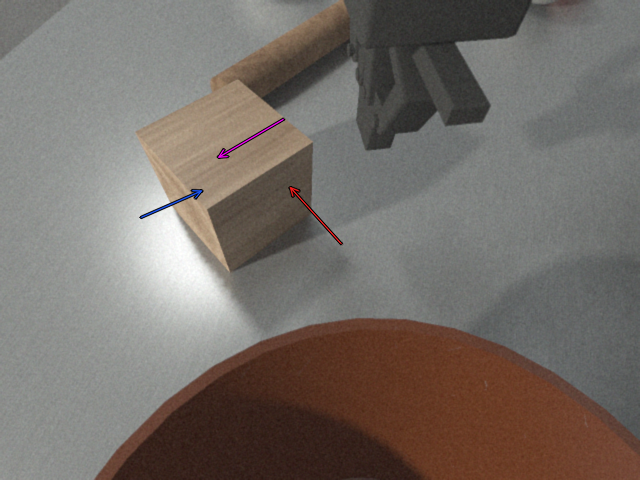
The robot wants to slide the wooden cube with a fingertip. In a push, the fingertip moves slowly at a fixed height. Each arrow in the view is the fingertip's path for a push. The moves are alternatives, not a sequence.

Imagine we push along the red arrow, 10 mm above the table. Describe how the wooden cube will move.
It slides, and turns counterclockwise by about 40° (seen from above).

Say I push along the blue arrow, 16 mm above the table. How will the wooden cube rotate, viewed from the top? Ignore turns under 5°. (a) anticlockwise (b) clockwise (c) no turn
b

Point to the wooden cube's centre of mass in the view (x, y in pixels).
(233, 177)
